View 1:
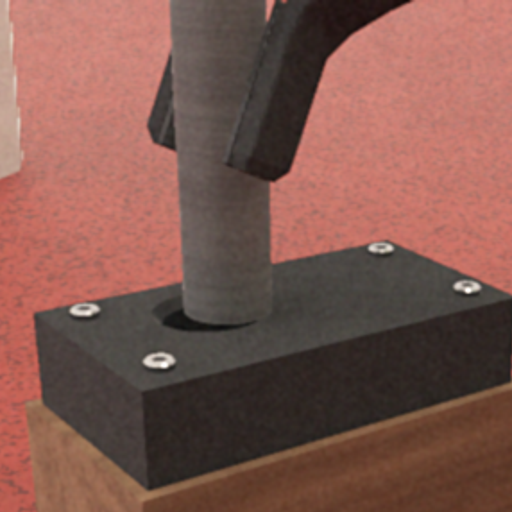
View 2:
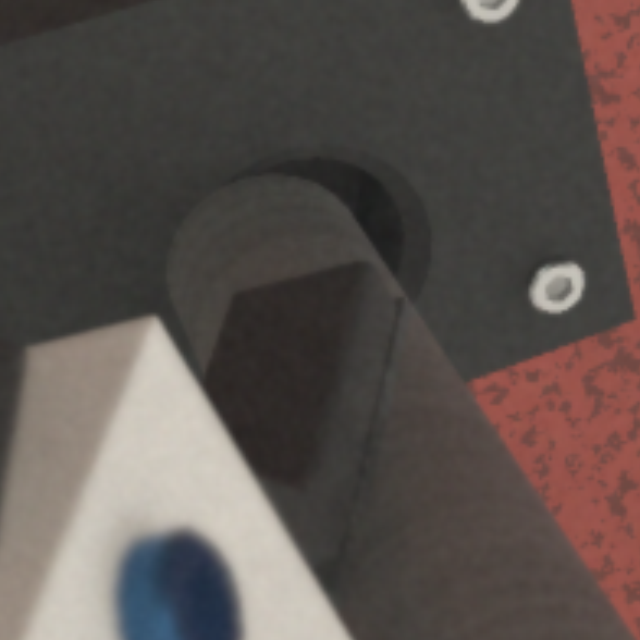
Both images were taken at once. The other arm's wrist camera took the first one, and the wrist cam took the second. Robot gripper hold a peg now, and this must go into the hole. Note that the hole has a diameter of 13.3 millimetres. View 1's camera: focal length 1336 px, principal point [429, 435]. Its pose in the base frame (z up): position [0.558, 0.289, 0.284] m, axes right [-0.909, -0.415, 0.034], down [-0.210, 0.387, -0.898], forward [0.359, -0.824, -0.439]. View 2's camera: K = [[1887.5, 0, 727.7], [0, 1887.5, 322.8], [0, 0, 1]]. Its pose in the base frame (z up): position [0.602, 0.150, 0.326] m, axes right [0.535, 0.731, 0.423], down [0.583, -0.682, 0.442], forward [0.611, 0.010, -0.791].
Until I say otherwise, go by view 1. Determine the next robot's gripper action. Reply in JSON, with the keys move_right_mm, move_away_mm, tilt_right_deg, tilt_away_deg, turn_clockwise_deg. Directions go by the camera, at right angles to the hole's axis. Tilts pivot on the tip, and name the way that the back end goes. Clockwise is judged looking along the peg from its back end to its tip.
{"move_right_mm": -3.0, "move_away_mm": -0.8, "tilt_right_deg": 0, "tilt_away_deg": 0, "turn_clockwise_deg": 0}
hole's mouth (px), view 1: [208, 311]
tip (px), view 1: [228, 308]
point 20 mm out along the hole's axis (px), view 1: [202, 177]
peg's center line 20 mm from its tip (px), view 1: [223, 174]
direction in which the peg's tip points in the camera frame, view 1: [-0.03, 0.90, 0.44]
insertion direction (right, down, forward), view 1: [-0.03, 0.90, 0.44]
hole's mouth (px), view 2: [313, 259]
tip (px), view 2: [267, 265]
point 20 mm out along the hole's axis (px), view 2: [398, 402]
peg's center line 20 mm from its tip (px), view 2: [347, 411]
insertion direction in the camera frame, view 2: [-0.42, -0.44, 0.79]
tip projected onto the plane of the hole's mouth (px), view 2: [266, 264]
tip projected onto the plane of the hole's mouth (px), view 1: [228, 309]
